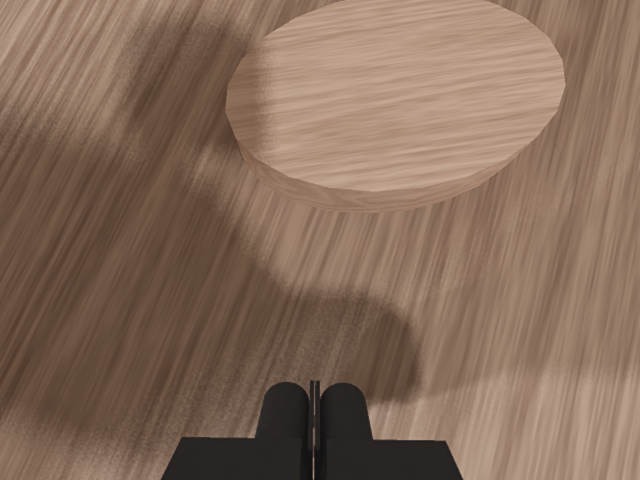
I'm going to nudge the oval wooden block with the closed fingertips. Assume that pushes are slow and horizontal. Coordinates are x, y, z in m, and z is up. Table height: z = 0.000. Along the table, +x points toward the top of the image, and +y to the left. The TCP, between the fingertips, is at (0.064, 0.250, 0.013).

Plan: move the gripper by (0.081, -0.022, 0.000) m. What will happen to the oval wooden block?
It slides along with almost no turn.
